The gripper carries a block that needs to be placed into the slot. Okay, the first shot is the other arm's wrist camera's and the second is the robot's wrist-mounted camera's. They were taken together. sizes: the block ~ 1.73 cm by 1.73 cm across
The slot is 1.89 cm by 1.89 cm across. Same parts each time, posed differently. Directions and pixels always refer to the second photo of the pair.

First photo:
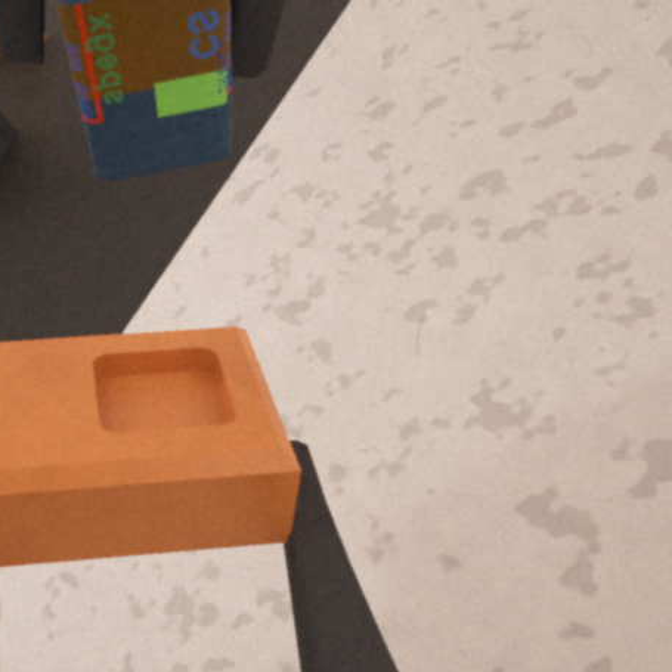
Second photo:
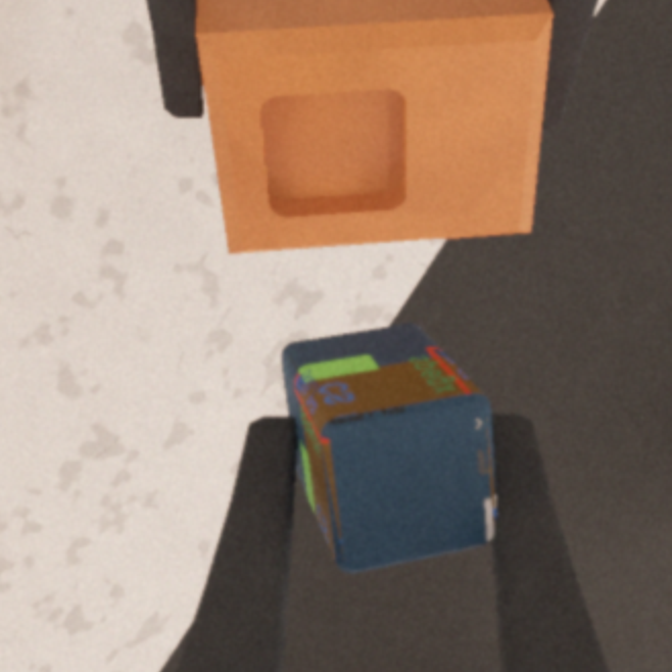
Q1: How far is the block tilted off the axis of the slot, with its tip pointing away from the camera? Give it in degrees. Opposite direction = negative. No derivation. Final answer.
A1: 24

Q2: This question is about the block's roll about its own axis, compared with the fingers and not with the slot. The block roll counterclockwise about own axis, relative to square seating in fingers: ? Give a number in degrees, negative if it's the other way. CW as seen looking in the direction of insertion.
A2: 5

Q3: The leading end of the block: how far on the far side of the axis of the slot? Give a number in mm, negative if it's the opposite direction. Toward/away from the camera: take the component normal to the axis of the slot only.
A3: 12.1
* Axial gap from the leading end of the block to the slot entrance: 33.1 mm

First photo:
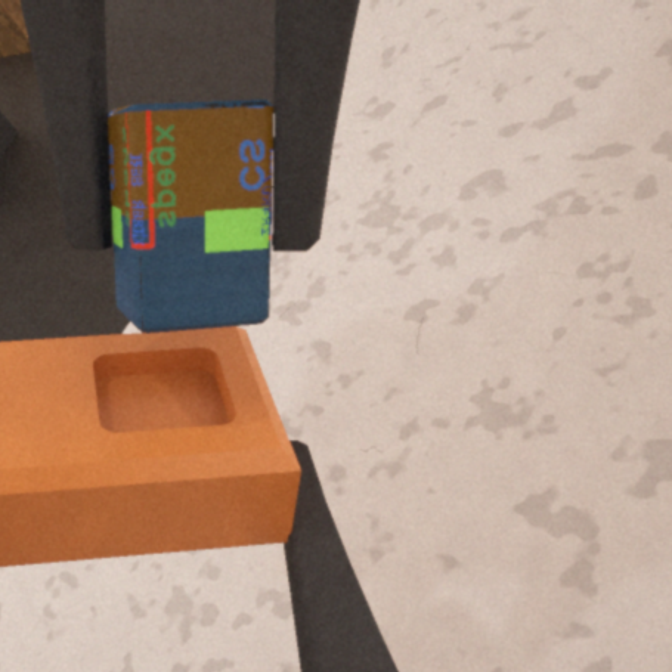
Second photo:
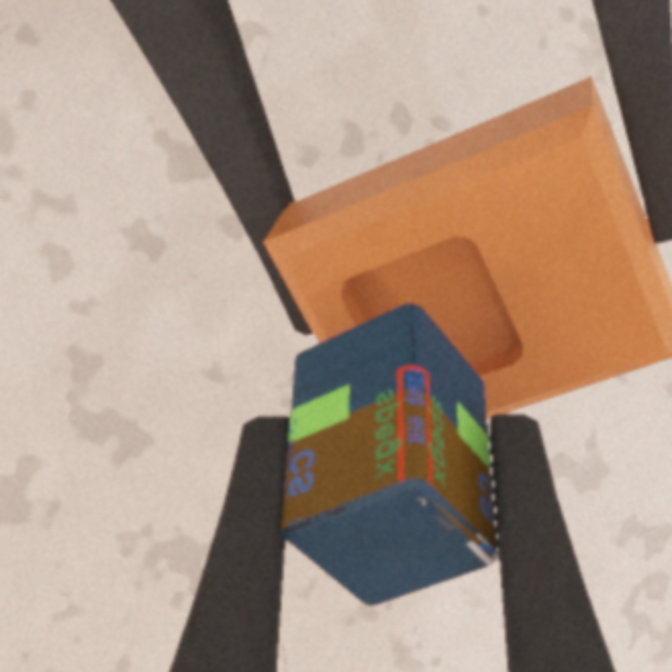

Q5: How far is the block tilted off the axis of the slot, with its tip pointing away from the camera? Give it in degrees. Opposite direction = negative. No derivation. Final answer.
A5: -16

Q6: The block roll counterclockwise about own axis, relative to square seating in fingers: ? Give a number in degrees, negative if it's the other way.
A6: 32

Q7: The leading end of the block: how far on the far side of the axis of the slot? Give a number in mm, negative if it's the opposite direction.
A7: 1.3
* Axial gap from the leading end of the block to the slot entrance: 12.2 mm

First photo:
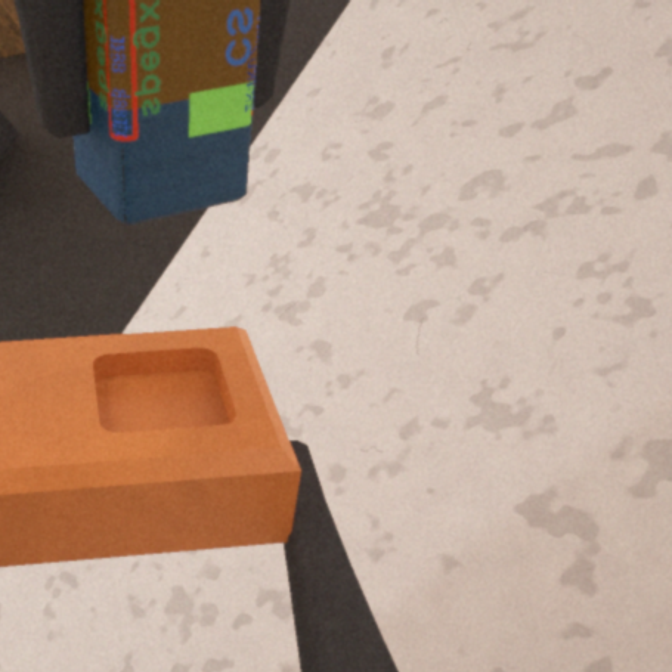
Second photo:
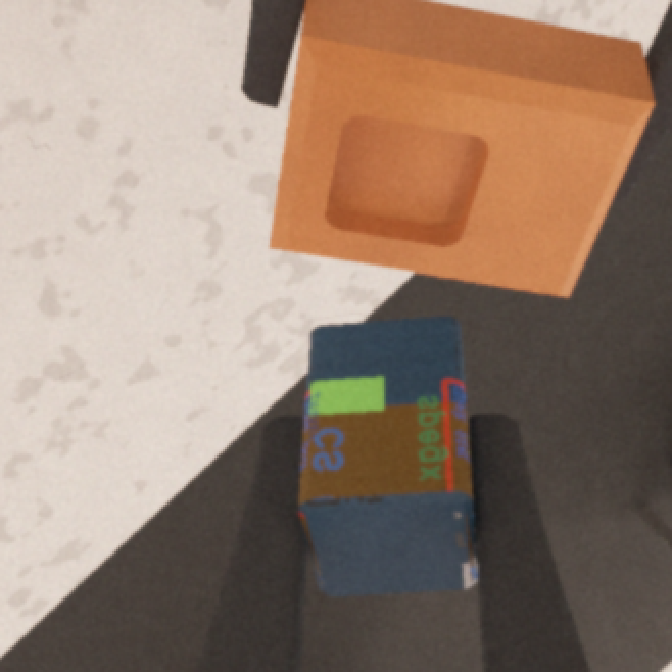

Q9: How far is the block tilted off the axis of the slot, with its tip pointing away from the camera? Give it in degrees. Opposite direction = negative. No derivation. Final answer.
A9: 2

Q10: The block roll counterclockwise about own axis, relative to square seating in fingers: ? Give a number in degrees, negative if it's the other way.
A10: 5

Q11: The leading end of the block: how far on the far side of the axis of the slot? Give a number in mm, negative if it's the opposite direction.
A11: 5.5
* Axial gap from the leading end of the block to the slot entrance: 27.5 mm

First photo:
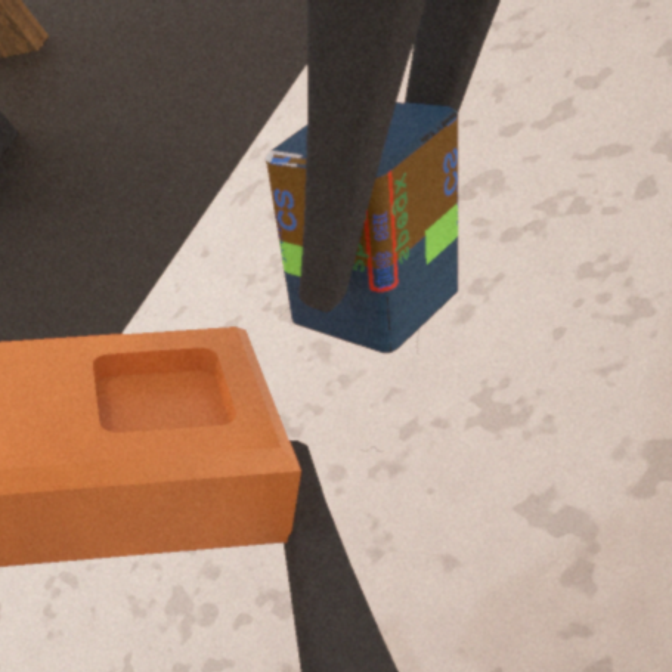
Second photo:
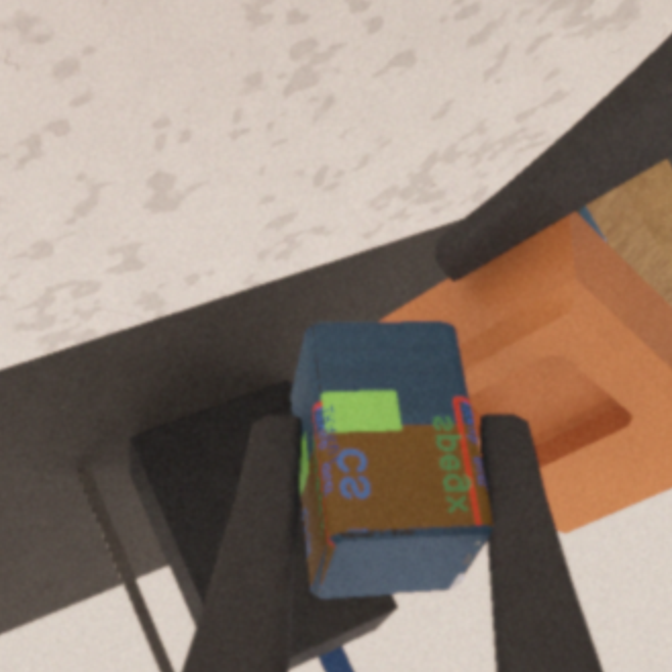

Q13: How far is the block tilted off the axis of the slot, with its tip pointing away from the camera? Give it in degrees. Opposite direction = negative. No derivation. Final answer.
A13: -11

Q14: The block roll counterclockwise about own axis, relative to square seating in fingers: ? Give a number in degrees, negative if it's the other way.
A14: -11

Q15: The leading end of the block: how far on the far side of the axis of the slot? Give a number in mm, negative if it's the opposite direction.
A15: -21.7
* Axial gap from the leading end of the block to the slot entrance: 9.2 mm

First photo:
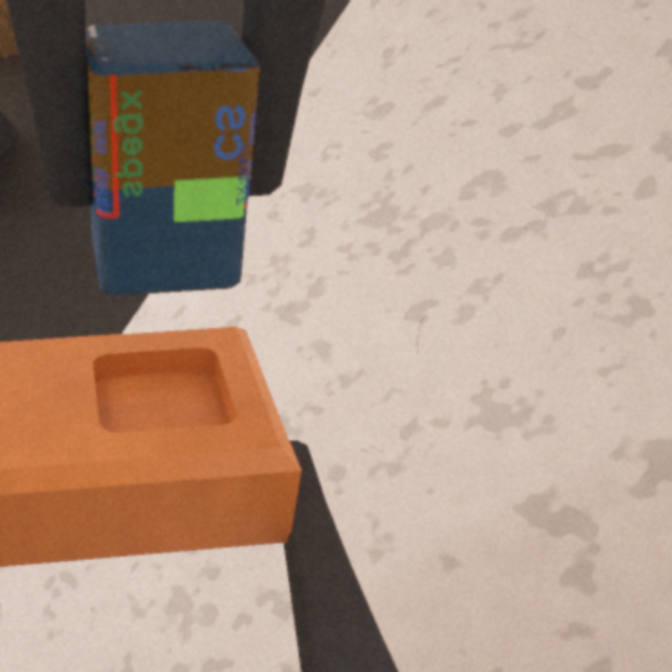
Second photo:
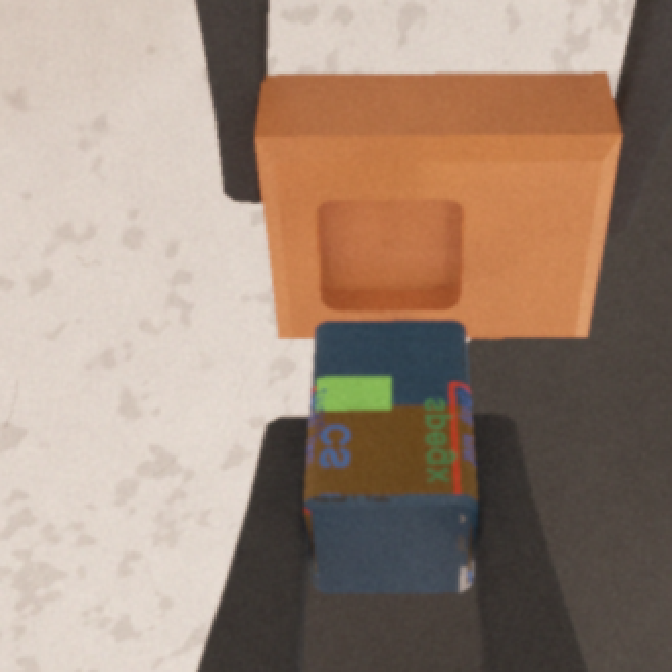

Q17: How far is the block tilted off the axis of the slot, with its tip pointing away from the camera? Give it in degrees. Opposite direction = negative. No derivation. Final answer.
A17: 0

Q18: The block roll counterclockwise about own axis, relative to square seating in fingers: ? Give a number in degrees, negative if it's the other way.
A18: 0

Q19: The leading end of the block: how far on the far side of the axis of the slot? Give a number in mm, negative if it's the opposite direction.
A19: 0.0
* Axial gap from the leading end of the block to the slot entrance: 20.0 mm

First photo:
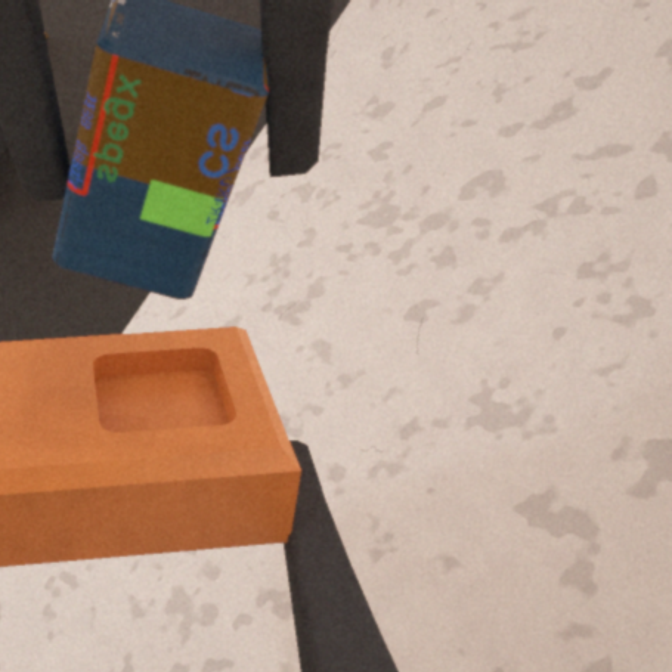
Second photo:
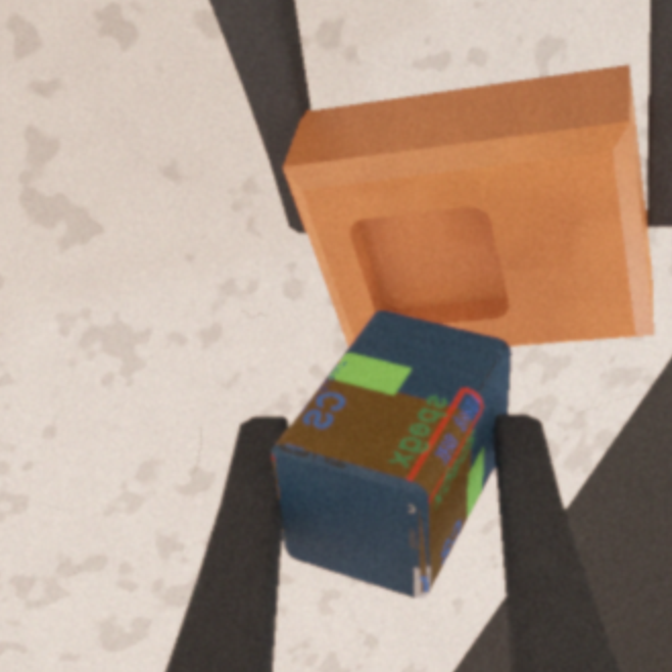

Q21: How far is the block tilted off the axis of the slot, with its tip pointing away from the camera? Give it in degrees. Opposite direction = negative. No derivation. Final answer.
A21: 3

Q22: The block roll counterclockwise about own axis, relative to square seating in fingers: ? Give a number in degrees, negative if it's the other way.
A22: 1

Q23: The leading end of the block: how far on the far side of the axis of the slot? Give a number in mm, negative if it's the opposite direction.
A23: -2.6
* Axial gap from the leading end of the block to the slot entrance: 22.7 mm
